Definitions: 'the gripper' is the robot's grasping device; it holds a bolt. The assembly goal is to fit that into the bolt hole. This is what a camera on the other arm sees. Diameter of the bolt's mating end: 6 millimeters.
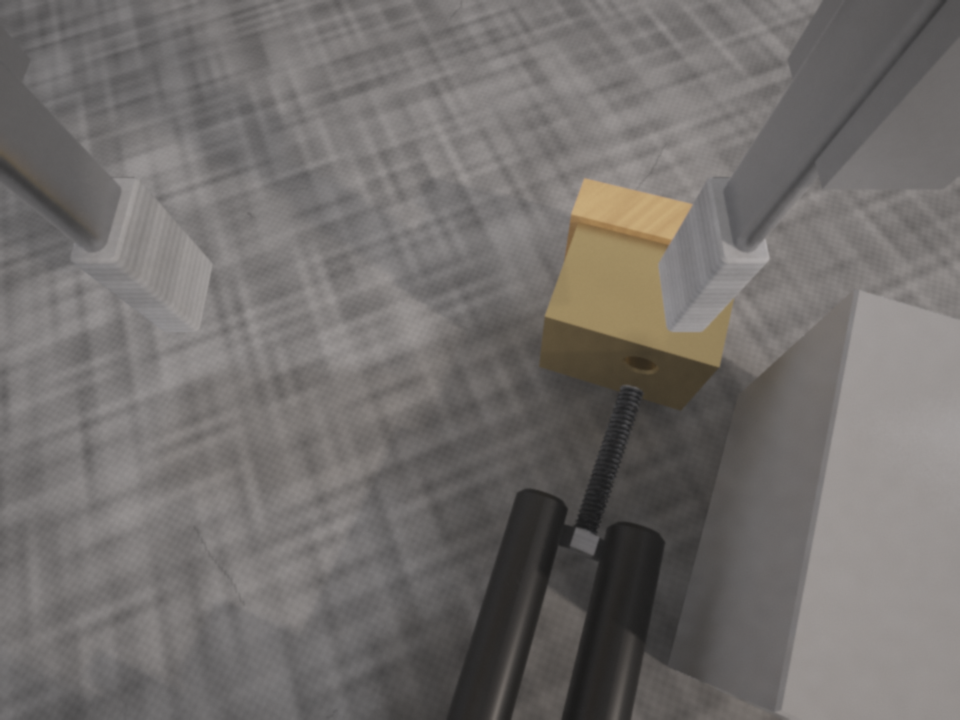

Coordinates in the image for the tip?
[632, 389]
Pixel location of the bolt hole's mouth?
[639, 365]
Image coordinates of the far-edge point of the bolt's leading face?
[631, 393]
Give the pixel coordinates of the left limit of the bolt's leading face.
[621, 385]
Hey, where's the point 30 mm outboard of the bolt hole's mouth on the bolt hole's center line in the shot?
[608, 480]
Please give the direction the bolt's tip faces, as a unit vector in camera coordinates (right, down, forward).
[0.38, -0.88, 0.29]
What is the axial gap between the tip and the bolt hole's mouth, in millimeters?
5.5 mm
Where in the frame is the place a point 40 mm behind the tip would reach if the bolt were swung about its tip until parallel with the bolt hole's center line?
[588, 549]
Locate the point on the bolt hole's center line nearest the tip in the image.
[634, 385]
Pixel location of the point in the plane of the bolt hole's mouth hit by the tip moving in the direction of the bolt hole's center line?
[637, 370]
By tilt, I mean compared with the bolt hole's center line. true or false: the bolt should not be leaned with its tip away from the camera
false
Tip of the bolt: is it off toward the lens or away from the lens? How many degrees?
Toward the lens, 3°
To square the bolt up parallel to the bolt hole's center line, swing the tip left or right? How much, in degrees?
Left, 3°
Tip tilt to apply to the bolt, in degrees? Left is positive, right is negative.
+3°
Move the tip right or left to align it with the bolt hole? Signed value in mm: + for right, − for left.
+0.2
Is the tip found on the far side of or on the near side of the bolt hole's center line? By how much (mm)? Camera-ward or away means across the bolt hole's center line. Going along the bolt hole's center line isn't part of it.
Far side, 2.9 mm
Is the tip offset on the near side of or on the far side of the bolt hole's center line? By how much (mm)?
Far side, 2.9 mm
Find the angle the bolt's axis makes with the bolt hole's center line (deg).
4°
